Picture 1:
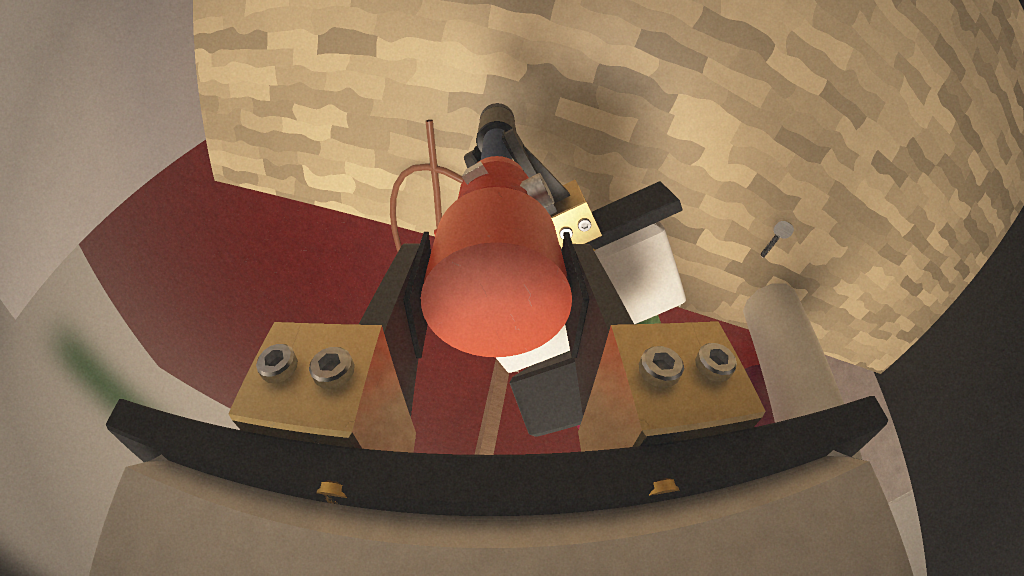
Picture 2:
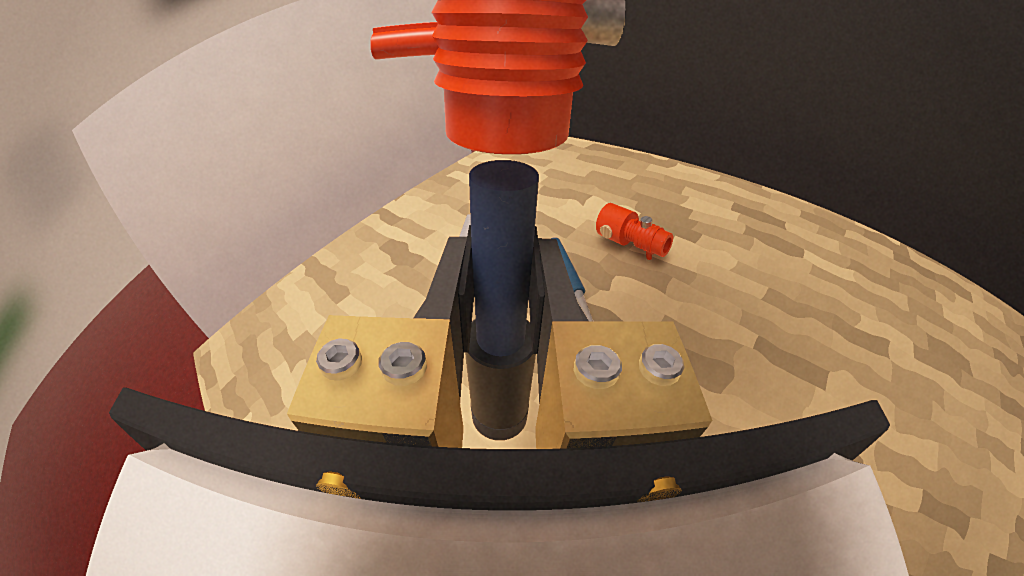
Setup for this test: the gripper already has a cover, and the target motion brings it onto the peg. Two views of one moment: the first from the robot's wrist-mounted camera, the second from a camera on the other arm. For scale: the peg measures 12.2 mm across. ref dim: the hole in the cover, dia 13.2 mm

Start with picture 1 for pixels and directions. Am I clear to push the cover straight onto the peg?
Yes. It's lined up and straight, so guide it straight on.
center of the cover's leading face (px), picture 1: (496, 184)
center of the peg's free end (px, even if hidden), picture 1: (496, 176)
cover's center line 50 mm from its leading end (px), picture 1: (496, 277)
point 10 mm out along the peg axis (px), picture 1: (496, 188)
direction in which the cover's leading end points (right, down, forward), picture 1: [-0.03, -0.62, 0.78]
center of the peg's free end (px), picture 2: (504, 174)
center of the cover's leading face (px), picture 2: (507, 131)
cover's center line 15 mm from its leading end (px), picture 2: (509, 41)
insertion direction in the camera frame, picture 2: [-0.03, 0.72, 0.70]
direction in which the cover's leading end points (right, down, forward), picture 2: [-0.03, 0.72, 0.70]
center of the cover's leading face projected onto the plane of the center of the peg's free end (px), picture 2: (505, 173)
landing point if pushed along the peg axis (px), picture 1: (496, 175)

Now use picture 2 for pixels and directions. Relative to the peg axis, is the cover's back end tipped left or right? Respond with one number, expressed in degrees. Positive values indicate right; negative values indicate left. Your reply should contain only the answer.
0
